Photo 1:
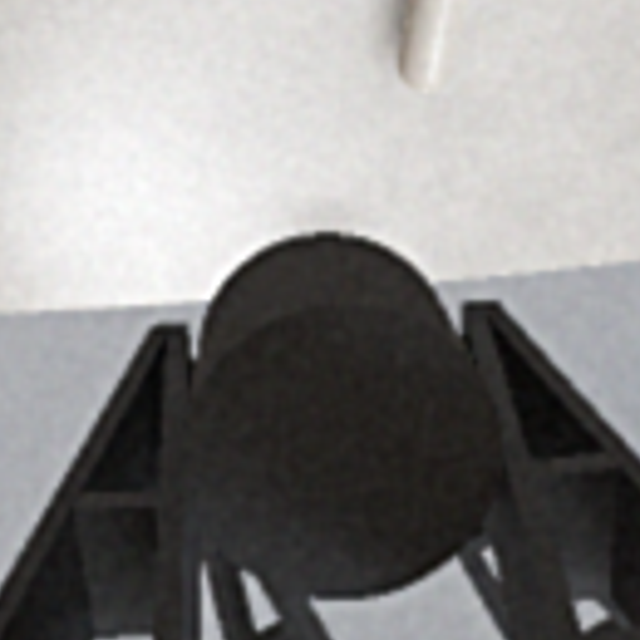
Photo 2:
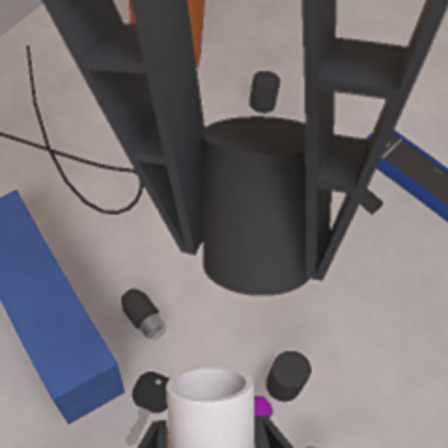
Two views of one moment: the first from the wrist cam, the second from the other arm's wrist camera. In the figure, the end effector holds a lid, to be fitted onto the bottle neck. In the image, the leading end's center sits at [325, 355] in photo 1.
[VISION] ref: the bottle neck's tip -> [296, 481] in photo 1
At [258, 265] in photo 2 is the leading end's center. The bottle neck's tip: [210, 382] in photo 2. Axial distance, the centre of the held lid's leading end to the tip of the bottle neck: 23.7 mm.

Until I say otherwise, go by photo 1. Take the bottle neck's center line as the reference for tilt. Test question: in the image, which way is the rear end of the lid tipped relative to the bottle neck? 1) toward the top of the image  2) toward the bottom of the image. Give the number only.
2

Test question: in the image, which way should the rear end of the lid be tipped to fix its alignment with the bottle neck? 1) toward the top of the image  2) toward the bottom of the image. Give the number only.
1

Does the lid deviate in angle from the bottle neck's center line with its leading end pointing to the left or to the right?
Left

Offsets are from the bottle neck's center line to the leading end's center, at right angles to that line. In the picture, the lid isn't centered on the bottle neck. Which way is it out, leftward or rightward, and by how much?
Rightward, 6 mm

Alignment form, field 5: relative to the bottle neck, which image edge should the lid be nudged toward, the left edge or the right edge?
Left edge

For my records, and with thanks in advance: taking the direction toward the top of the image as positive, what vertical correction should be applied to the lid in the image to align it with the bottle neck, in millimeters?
-14 mm

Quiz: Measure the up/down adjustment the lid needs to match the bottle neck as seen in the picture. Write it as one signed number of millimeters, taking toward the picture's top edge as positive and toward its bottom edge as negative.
-14 mm
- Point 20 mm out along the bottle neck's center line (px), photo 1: [271, 497]
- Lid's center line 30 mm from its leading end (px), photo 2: [264, 138]
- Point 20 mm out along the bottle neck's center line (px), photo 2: [207, 296]
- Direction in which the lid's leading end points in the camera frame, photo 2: [-0.02, 0.86, 0.51]
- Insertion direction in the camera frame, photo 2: [0.02, 0.97, 0.23]
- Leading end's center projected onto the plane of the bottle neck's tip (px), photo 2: [258, 362]
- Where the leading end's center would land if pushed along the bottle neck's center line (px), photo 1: [348, 355]
